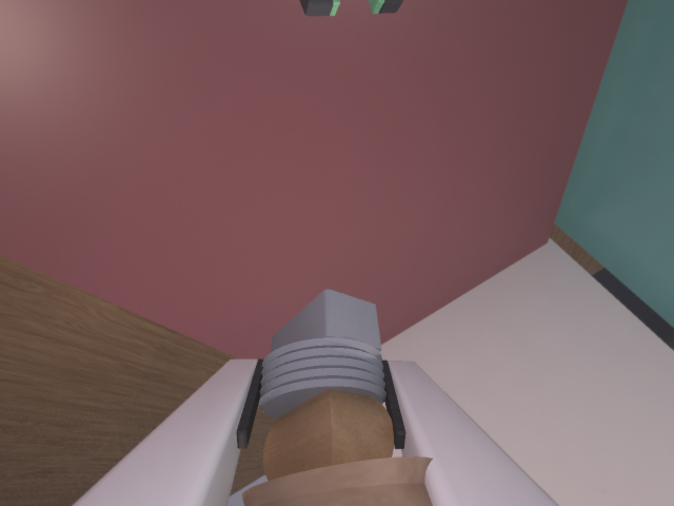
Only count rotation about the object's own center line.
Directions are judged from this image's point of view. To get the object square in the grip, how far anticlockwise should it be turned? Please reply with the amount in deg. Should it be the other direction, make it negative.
32
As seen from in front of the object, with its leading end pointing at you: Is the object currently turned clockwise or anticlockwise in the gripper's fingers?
anticlockwise
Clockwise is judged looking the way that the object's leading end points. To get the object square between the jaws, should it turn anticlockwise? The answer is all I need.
yes
